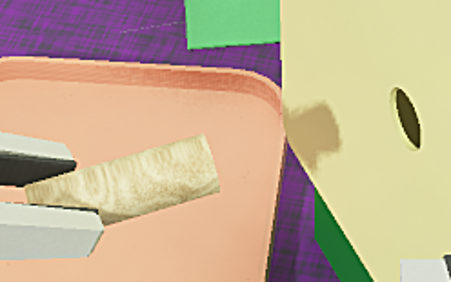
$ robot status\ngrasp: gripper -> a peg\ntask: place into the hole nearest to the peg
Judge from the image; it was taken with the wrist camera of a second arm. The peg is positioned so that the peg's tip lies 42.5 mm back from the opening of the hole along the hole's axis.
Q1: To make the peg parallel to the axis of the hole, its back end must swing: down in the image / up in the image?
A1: Down
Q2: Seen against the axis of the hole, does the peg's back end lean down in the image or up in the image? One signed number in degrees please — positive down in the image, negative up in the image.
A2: -2
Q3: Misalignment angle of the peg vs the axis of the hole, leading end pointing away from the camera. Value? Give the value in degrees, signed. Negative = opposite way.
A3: -7
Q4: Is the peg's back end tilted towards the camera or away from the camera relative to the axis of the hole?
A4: Away
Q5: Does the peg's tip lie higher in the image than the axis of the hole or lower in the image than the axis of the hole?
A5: Higher
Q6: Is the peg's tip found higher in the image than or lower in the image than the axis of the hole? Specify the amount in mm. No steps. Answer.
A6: Higher, 4.6 mm
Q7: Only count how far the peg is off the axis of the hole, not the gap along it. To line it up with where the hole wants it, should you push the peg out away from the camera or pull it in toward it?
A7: Pull in
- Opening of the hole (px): (405, 119)
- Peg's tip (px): (211, 162)
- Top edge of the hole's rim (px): (394, 87)
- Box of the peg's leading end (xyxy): [202, 133, 220, 191]
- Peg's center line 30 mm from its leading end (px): (81, 201)
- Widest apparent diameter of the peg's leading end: 61 px
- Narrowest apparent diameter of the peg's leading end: 5 px
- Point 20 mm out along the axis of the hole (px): (324, 146)
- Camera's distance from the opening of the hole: 27.2 cm
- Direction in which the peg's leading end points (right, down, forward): [0.95, -0.28, 0.15]
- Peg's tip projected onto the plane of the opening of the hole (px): (379, 107)
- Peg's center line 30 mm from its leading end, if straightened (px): (83, 205)
